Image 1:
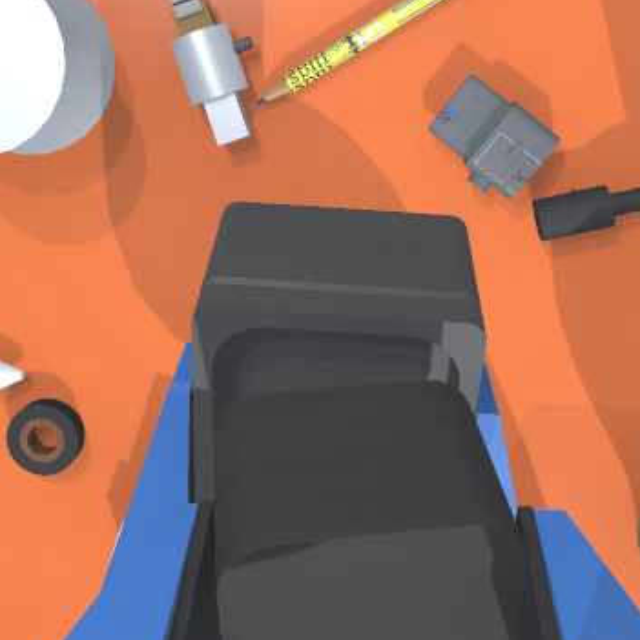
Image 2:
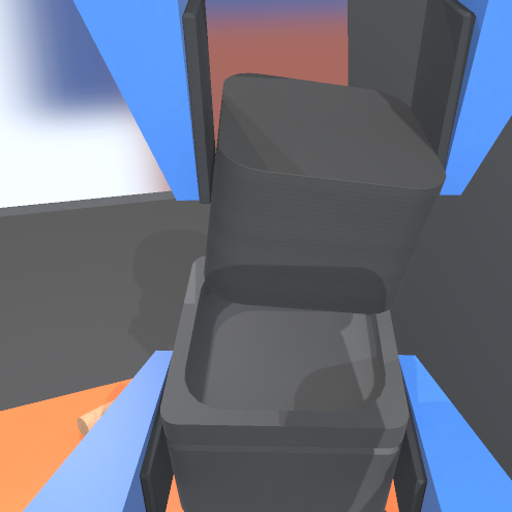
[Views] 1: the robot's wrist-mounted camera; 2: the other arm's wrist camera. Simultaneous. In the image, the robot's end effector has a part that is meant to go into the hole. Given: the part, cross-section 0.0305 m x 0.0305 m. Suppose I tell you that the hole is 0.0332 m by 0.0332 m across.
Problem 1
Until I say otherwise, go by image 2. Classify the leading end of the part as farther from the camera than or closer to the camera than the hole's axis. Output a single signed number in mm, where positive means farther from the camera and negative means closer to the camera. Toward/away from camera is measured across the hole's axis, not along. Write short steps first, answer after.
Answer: Image 2: leading end at (298, 243), hole at (285, 328)
Image 1: leading end at (344, 486), hole at (331, 429)
Let g be the gap along the axis, d the offset away from image 2's camera, and s the offset to the right in image 2
s ≈ 1.7 mm
In image 2 it looks 14.0 mm out along the axis: 0.66 g + 0.75 d - 0.01 s = 14.0
In image 1 it looks 6.7 mm out along the axis: 0.65 g - 0.76 d + 0.02 s = 6.7
Solving: g = 15.8 mm, d = 4.8 mm
Final answer: 4.8
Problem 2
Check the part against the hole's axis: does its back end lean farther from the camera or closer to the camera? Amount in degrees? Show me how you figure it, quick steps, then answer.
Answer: If it were straight, the part would be seen about 50° from end-on
It's seen about 52° from end-on
Its back end leans 52 - 50 = 2° farther from the camera, so its leading end points closer to the camera
Final answer: Farther, 2 deg
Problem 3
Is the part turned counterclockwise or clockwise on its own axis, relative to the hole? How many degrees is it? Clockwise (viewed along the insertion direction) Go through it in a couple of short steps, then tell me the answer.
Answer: Across its leading end, its midline runs from (207, 234) to (384, 252)
Matched to the hole, that would run from (208, 231) to (385, 256)
So it's rolled about 4° counterclockwise
Final answer: Counterclockwise, 4 deg
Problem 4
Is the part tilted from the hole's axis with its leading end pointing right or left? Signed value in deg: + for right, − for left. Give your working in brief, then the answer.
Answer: Leading end at (298, 243)
20 mm back along its center line: (322, 139)
If it were straight, that would be at (301, 139)
The difference has a component of 21.1 px right
At about 6.8 px/mm, that's 21.1 / 6.8 = 3.1 mm
Its back end leans asin(3.1 / 20) = 9° that way, so its leading end points left
Final answer: -9
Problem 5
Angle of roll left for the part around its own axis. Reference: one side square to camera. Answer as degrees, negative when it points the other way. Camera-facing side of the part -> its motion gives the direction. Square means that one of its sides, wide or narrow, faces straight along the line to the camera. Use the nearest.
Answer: -13
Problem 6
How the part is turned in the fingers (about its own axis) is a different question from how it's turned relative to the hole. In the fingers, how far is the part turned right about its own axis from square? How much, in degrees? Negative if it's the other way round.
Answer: 0
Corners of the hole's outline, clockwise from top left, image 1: (211, 323), (466, 340), (437, 524), (213, 508)
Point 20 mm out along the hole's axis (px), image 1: (325, 539)
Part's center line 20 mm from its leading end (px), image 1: (369, 621)
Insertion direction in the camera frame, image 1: [0.05, -0.50, 0.86]
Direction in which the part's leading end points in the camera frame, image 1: [-0.11, -0.49, 0.86]
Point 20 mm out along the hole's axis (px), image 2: (287, 242)
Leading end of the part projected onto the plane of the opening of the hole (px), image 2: (295, 308)
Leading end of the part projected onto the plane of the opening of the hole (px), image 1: (346, 403)
